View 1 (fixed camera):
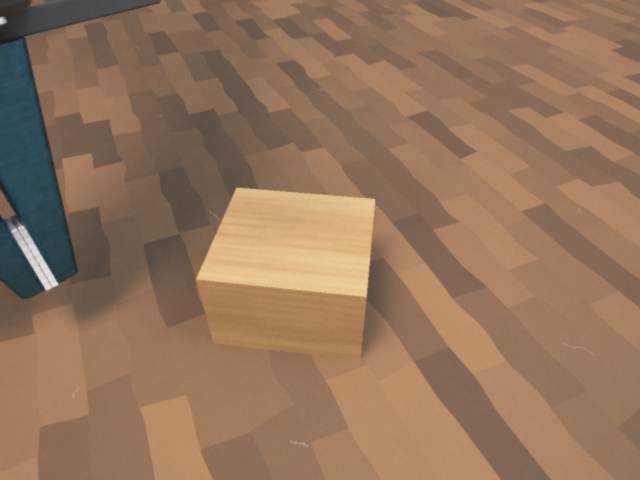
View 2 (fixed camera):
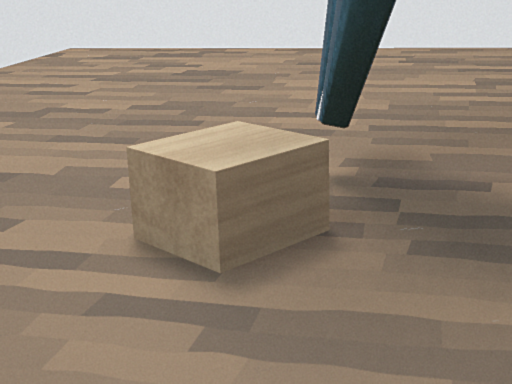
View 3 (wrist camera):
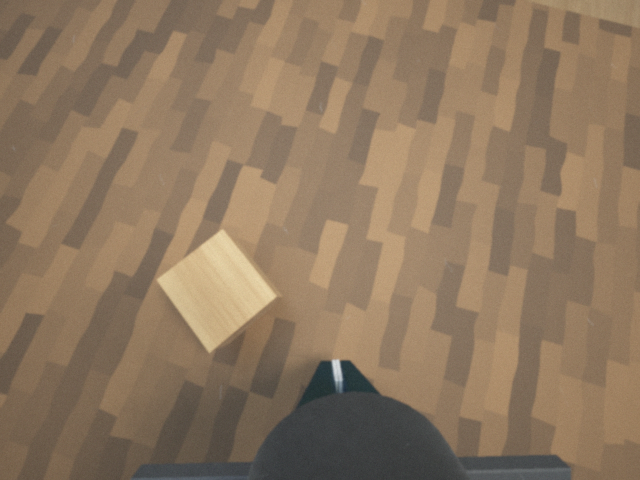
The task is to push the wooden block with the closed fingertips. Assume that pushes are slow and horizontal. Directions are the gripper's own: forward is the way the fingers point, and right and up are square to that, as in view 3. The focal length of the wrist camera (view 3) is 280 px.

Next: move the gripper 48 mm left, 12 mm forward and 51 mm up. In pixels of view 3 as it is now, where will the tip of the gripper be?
(252, 276)

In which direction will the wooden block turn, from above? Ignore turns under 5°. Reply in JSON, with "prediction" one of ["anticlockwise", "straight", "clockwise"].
{"prediction": "anticlockwise"}
